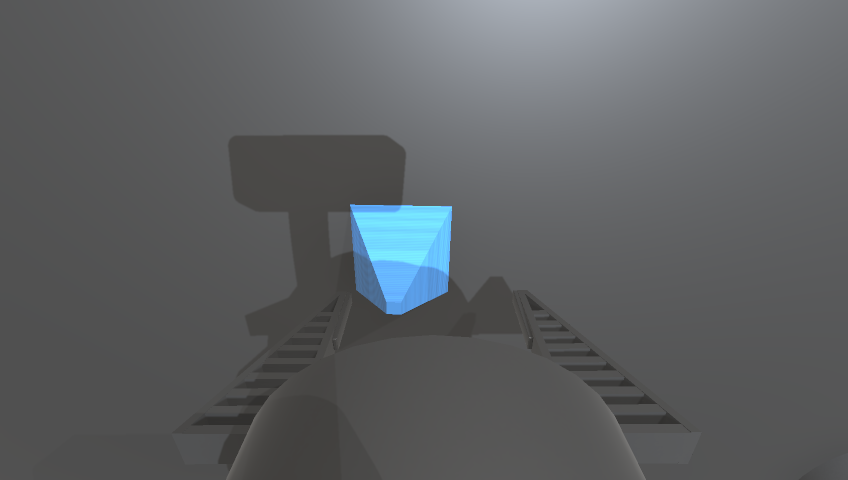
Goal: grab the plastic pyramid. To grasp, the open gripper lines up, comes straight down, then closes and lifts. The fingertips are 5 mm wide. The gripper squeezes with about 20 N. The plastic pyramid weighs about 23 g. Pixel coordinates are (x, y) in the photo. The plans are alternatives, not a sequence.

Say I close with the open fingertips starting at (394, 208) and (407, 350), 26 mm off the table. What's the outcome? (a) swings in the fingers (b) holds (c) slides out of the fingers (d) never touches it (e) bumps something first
b

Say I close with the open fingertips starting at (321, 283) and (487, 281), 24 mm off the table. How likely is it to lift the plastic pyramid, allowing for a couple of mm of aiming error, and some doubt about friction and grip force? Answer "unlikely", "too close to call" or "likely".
likely

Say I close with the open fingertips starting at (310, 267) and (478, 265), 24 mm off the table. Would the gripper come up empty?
No

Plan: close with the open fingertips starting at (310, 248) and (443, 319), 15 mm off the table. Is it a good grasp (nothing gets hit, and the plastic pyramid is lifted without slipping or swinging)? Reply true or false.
false

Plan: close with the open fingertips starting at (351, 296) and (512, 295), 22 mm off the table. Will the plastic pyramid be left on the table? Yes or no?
No

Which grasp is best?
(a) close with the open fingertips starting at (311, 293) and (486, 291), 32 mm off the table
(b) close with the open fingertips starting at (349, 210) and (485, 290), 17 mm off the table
(a)
